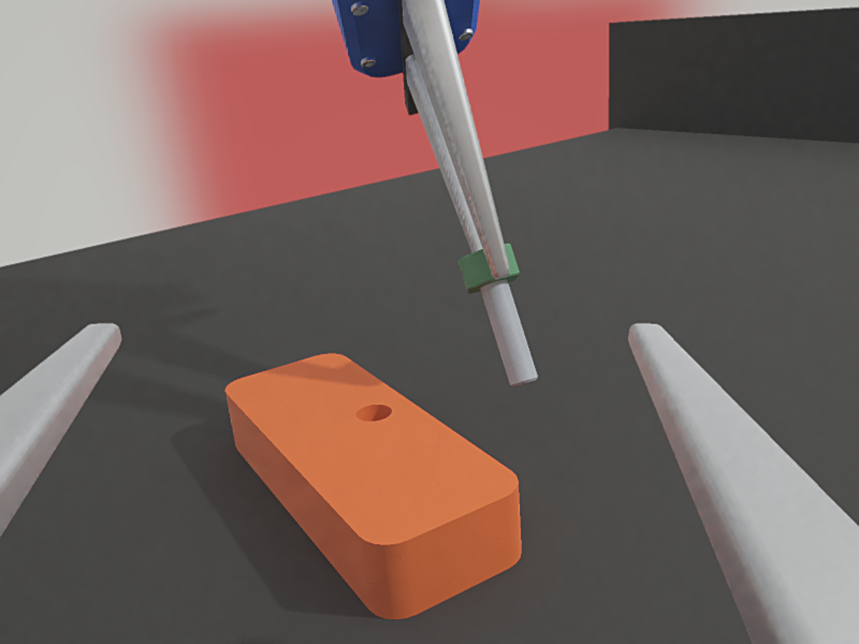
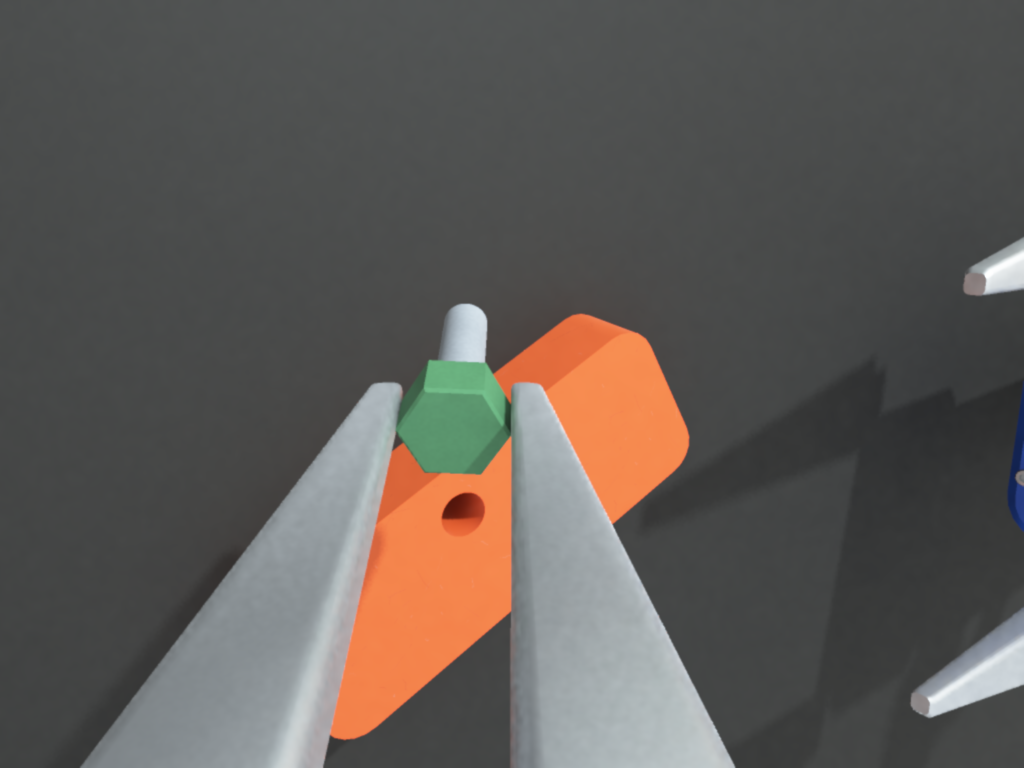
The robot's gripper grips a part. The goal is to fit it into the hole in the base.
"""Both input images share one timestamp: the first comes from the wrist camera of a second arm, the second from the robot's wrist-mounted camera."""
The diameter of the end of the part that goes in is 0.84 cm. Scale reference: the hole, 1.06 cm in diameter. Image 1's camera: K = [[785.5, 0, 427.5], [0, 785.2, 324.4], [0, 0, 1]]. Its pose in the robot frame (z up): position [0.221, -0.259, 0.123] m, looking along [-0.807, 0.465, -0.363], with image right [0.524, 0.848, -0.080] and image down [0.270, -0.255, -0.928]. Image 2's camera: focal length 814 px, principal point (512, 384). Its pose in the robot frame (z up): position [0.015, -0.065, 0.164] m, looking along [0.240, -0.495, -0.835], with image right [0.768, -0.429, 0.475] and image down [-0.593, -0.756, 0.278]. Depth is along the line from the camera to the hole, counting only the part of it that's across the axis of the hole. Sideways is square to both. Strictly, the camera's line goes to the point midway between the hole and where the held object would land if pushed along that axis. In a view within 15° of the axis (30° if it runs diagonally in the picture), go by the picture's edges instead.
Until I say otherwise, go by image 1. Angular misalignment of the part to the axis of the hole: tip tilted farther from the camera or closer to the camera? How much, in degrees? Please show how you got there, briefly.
If it were straight, the part would be seen about 64° from end-on
It's seen about 91° from end-on
Its rear end leans 91 - 64 = 27° farther from the camera, so its tip points closer to the camera
Answer: Closer, 27°
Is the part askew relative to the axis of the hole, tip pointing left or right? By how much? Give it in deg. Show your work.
Tip at (524, 383)
30 mm back along its center line: (494, 286)
If it were straight, that would be at (520, 286)
The difference has a component of 22.2 px left
At about 3.47 px/mm, that's 22.2 / 3.47 = 6.4 mm
Its rear end leans asin(6.4 / 30) = 12° that way, so its tip points right
Answer: Right, 12°
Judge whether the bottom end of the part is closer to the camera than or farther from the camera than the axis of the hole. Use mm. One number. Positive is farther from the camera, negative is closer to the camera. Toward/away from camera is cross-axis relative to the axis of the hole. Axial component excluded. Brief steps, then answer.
Image 1: tip at (524, 383), hole at (374, 412)
Image 2: tip at (466, 321), hole at (463, 514)
Let g be the gap along the axis, d the offset away from image 1's camera, and s the offset to the right in image 1
s ≈ 44.8 mm
In image 1 it looks 3.0 mm out along the axis: 0.89 g + 0.45 d - 0.05 s = 3.0
In image 2 it looks -25.9 mm out along the axis: 0.59 g - 0.53 d - 0.61 s = -25.9
Solving: g = 4.6 mm, d = 2.5 mm
Answer: 2.5
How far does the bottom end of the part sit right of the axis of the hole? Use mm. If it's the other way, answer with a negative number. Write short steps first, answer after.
Tip at (524, 383), hole at (374, 412)
Gap along the axis ≈ 4.7 mm
Pushed straight in, it lands at (525, 397)
Its miss has a component of 152.0 px right
Scale that way ≈ 3.39 px/mm
Offset = 152.0 / 3.39 = 44.8 mm
Answer: 44.8
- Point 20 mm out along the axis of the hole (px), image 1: (366, 350)
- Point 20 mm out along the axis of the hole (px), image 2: (506, 555)
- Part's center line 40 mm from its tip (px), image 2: (453, 432)
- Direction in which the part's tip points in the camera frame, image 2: [0.00, -0.50, 0.87]
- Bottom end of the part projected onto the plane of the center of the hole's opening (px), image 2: (456, 316)
